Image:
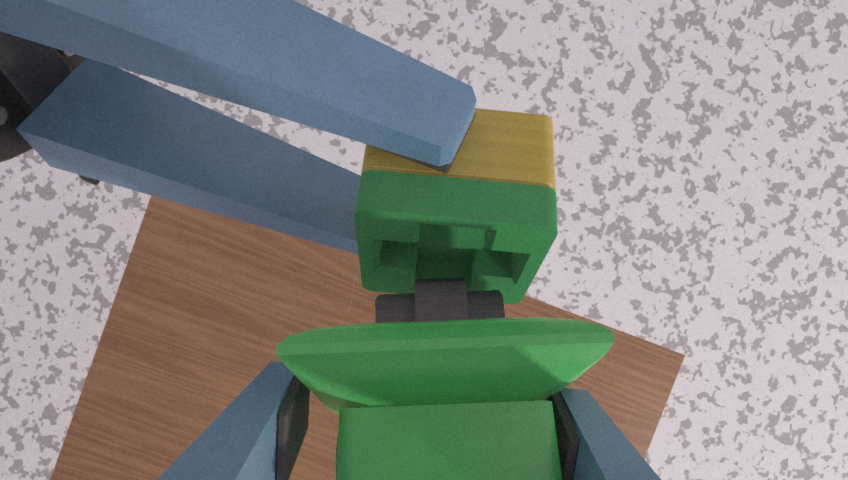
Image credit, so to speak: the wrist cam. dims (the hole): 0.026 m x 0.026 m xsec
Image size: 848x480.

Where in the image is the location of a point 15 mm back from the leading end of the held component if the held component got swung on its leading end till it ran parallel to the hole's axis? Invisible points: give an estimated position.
(432, 379)
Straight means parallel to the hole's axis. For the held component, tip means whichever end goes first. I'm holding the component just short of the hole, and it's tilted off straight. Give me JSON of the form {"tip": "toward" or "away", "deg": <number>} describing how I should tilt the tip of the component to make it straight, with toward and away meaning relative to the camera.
{"tip": "away", "deg": 3}
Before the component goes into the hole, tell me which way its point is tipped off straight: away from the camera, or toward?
Toward
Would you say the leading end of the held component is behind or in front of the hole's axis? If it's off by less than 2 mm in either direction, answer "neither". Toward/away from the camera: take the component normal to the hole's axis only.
behind
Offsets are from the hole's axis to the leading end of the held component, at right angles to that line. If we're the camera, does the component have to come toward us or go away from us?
toward us
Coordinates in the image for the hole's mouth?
(448, 263)
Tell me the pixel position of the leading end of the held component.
(438, 299)
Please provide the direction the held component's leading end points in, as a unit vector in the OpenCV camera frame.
[-0.04, -0.90, 0.43]
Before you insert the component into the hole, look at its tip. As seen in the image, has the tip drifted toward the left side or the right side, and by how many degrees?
The left side, 7 degrees
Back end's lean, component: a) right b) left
a
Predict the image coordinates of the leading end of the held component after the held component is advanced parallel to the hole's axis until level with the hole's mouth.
(440, 270)
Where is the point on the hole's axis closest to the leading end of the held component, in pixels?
(446, 293)
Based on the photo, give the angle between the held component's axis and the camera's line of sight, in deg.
71°
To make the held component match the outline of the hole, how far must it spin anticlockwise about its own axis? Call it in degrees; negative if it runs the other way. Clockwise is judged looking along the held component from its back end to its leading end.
-3
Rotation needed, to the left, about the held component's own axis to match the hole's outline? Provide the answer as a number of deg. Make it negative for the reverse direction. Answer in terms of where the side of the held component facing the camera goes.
-3
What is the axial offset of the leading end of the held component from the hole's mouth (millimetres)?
6.0 mm
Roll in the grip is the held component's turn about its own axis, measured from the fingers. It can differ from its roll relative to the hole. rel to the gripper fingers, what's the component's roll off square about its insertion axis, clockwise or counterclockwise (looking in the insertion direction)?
counterclockwise
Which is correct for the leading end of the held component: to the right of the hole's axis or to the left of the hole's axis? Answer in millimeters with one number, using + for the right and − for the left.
-1.4
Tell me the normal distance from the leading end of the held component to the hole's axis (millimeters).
3.6 mm
